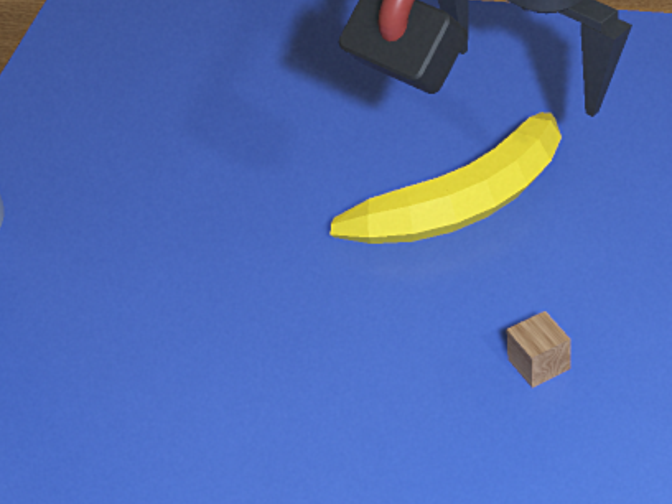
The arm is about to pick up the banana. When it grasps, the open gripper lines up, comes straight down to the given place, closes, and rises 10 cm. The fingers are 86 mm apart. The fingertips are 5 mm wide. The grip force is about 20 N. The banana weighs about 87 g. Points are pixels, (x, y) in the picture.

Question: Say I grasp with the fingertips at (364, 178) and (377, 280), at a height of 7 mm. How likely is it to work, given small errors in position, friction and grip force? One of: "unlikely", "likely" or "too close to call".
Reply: likely
